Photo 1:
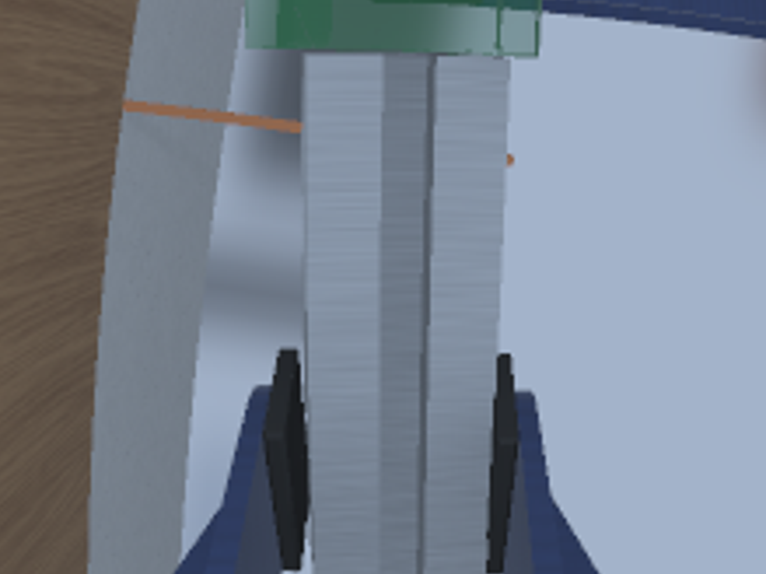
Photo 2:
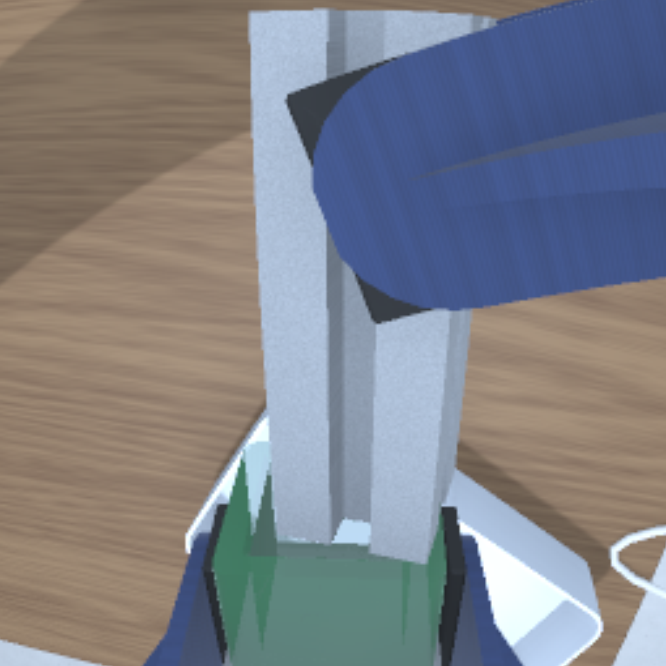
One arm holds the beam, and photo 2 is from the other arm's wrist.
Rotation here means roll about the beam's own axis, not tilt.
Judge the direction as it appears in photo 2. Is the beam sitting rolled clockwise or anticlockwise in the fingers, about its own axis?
clockwise
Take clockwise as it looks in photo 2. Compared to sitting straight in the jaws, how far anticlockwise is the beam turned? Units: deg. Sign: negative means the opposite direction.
-9
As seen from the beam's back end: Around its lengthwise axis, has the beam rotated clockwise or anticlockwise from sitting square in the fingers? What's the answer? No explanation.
clockwise
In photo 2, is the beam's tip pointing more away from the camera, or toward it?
away
